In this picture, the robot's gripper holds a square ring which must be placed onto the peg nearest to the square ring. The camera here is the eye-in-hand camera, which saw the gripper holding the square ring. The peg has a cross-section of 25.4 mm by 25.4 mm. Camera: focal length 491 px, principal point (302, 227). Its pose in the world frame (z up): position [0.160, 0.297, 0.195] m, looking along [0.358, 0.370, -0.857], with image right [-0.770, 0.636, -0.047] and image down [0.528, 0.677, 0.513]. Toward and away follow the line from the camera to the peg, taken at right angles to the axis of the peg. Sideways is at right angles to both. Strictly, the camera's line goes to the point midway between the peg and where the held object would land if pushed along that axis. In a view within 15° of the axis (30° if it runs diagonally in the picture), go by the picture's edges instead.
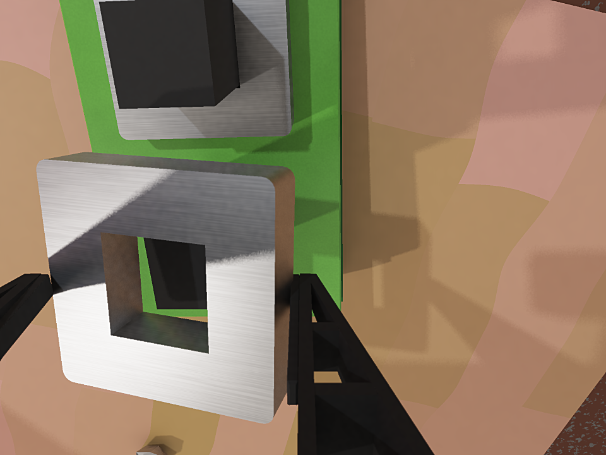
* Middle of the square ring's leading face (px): (184, 272)
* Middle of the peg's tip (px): (191, 273)
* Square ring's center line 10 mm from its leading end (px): (163, 286)
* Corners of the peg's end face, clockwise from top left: (143, 235), (229, 234), (237, 309), (156, 309)
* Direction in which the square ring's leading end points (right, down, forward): [0.28, -0.27, 0.92]
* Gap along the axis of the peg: 18.1 mm
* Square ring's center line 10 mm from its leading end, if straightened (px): (173, 292)
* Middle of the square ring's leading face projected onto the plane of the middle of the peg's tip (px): (201, 241)
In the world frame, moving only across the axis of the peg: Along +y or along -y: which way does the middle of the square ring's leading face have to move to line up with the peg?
+y
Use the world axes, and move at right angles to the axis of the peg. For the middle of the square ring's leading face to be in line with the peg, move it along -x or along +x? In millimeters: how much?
+x, 9.9 mm
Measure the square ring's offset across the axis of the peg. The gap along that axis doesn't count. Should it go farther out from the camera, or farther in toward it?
Farther out from the camera, 11.4 mm.
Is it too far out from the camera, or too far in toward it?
Too far in toward the camera, 11.4 mm.
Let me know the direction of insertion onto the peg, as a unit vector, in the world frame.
[0.07, 0.09, -0.99]
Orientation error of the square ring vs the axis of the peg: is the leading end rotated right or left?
Right
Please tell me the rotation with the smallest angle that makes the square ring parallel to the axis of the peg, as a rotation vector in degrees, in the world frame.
[-14, -5, -1]
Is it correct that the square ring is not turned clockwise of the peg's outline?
No
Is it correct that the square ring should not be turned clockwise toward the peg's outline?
Yes
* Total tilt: 15°
